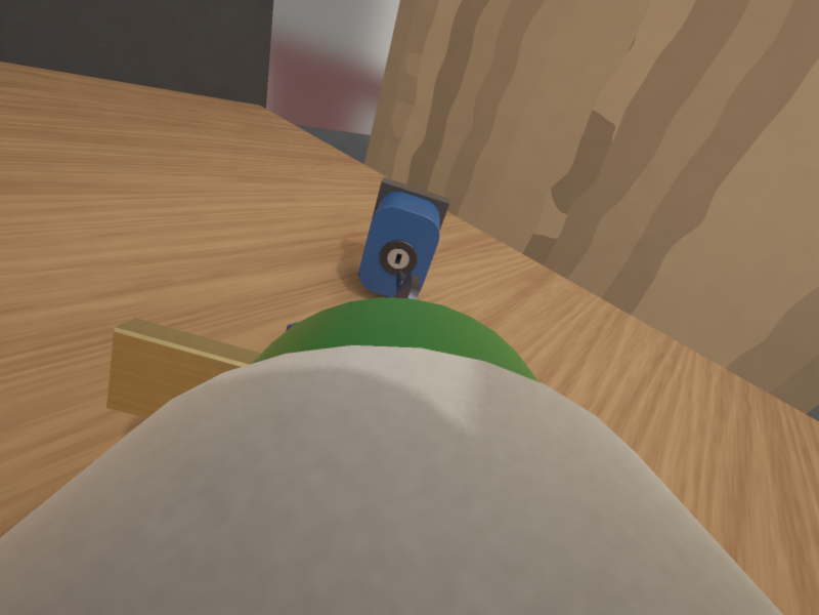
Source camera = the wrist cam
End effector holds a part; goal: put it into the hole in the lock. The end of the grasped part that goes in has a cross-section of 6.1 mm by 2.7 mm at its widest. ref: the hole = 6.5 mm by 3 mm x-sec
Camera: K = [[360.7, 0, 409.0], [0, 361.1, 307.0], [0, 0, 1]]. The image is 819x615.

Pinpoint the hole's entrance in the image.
[398, 258]
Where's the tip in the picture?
[401, 272]
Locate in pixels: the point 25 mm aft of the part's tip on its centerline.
[401, 294]
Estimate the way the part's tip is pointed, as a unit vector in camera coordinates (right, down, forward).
[-0.03, -0.47, 0.88]
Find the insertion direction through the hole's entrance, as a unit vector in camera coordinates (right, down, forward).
[0.07, -0.53, 0.84]
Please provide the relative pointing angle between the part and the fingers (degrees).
12°
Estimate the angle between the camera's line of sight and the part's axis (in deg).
22°
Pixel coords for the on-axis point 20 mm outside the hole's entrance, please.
[394, 275]
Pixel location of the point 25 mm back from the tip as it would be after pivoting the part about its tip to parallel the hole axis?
[396, 297]
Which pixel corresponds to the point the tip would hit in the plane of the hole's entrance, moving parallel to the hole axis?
[404, 255]
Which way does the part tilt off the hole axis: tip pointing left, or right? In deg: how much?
left, 5°
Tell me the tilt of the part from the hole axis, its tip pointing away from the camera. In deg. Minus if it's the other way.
5
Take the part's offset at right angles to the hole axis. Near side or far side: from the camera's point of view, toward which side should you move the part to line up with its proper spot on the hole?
Far side
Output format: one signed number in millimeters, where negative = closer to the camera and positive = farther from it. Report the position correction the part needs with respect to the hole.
2.8
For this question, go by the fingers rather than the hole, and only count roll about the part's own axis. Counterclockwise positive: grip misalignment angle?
-11°
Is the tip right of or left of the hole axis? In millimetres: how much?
right, 3.1 mm
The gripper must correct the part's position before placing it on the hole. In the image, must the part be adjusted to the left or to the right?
To the left
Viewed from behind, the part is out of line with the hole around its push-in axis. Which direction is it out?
Clockwise
